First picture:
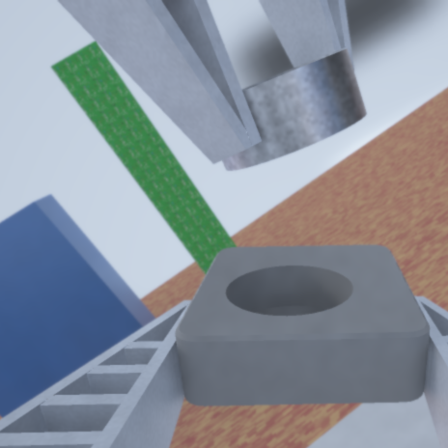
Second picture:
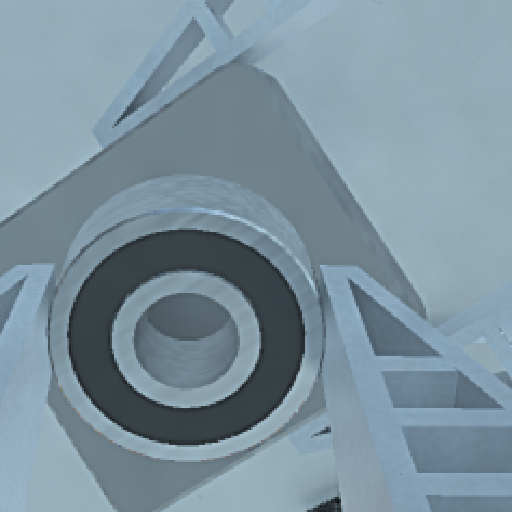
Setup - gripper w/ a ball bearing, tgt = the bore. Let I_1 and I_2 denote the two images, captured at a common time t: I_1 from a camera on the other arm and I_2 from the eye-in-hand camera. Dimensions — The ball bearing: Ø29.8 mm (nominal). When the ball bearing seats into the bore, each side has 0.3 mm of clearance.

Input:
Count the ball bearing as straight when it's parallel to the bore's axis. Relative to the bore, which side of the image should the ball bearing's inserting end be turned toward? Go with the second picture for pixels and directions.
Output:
Right
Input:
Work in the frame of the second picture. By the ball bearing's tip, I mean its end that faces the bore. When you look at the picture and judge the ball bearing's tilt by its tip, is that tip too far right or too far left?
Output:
The tip is too far left.
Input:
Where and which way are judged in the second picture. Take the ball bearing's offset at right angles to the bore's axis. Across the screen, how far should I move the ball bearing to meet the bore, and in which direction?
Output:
4 mm to the left
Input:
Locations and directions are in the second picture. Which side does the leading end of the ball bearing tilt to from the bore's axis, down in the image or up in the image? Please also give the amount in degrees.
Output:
15° up
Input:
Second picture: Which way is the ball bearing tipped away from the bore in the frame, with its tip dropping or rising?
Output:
rising
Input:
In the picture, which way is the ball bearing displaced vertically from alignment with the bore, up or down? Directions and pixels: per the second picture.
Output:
Up
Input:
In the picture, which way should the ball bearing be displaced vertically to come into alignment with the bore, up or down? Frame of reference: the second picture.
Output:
Down
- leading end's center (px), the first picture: (295, 140)
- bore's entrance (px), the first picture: (289, 287)
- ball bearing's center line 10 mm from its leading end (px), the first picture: (275, 89)
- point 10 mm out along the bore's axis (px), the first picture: (288, 247)
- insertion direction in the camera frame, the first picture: [0.01, 0.92, 0.40]
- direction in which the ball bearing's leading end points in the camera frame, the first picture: [0.35, 0.84, 0.41]
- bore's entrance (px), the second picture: (218, 300)
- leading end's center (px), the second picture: (187, 297)
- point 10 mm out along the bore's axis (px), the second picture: (203, 310)
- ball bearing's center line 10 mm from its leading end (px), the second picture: (186, 333)
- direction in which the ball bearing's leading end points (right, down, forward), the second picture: [0.00, -0.35, 0.94]
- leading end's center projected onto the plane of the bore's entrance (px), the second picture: (242, 266)
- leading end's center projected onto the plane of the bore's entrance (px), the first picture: (299, 297)
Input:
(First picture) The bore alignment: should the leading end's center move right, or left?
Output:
left
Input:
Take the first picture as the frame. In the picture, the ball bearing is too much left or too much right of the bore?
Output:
Too much right
